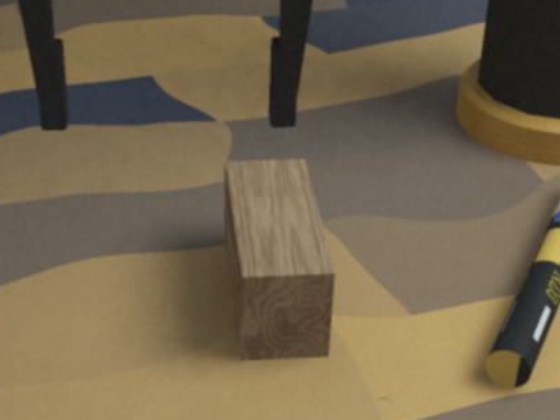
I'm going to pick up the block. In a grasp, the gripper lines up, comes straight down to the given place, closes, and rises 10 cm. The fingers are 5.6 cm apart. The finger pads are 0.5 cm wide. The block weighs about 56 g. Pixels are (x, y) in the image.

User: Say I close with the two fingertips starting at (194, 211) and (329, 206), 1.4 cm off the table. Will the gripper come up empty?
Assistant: No.
